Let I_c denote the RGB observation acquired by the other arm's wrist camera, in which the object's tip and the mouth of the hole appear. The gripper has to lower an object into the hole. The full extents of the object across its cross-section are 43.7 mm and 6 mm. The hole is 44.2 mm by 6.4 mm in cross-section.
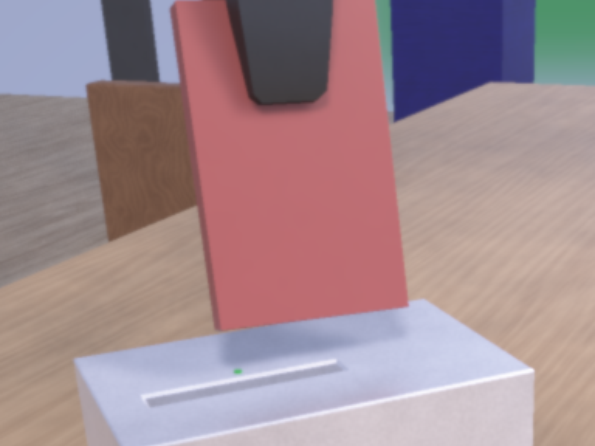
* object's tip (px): [313, 318]
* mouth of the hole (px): [246, 382]
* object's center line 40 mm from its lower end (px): [290, 133]
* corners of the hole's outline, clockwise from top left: [143, 395], [335, 360], [345, 369], [150, 406]
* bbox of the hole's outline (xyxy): [143, 360, 345, 406]
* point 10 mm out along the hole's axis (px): [242, 339]
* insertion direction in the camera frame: [0.03, 0.89, 0.45]
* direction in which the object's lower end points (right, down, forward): [0.11, 0.98, 0.17]
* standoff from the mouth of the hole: 11 mm
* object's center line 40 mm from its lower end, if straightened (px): [301, 134]
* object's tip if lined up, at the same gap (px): [242, 334]
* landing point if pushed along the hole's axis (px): [317, 365]
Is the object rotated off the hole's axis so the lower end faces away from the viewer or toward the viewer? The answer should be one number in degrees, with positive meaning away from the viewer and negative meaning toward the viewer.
-17
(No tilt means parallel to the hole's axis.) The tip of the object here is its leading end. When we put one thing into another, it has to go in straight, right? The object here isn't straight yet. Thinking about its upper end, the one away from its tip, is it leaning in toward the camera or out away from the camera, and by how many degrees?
Out away from the camera, 17 degrees.
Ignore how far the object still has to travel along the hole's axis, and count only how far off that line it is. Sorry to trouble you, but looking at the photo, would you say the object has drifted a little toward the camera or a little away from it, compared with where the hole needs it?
away
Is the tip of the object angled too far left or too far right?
Too far right
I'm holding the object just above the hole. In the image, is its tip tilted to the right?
Yes
